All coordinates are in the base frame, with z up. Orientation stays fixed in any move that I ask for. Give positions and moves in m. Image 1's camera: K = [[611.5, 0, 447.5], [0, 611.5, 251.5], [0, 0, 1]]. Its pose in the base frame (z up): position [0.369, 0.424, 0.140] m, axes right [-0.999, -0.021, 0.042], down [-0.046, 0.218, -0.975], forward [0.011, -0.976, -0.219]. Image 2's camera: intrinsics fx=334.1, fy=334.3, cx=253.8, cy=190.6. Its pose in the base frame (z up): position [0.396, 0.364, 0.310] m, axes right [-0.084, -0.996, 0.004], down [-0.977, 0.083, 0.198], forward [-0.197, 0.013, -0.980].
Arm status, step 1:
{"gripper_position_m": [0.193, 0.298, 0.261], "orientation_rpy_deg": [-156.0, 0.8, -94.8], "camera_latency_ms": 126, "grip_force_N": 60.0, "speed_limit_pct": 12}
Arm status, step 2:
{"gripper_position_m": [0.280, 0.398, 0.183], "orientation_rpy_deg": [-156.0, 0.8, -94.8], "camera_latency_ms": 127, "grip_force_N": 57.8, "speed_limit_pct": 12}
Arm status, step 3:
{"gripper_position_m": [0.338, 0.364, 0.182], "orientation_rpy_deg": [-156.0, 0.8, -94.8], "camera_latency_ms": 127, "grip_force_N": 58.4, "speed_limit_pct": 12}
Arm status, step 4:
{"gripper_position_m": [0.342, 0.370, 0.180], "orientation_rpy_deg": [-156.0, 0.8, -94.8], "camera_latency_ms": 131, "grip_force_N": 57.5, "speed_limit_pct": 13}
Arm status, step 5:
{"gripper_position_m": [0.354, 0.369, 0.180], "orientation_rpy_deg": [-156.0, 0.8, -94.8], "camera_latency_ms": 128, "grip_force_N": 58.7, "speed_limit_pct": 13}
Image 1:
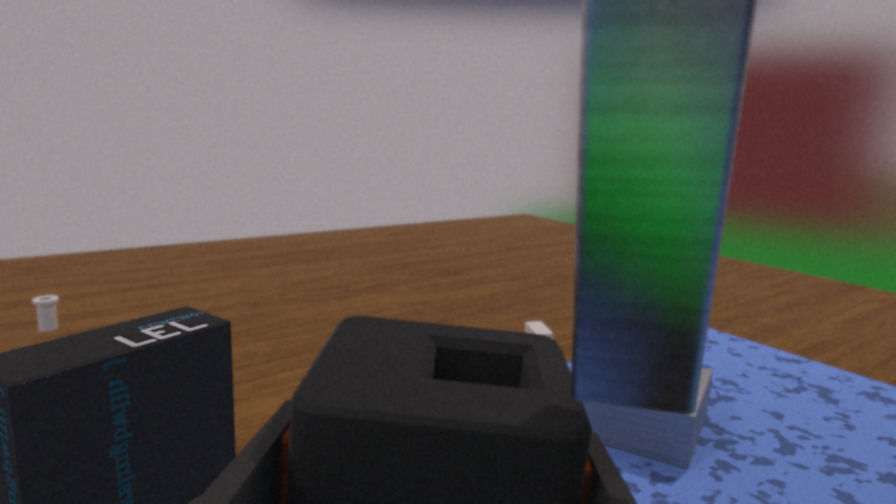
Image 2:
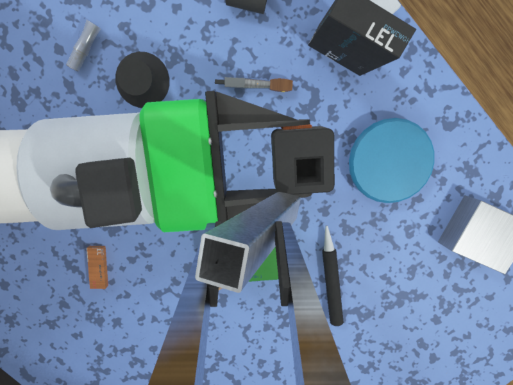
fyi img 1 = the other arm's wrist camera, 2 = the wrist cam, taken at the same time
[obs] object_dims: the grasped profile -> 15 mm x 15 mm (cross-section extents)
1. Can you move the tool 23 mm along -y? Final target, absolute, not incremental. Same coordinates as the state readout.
[0.354, 0.346, 0.180]
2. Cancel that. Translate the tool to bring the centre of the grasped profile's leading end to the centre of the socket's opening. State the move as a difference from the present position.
[0.019, -0.016, -0.006]
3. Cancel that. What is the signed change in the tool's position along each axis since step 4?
[0.012, -0.001, 0.000]
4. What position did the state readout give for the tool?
[0.354, 0.369, 0.180]
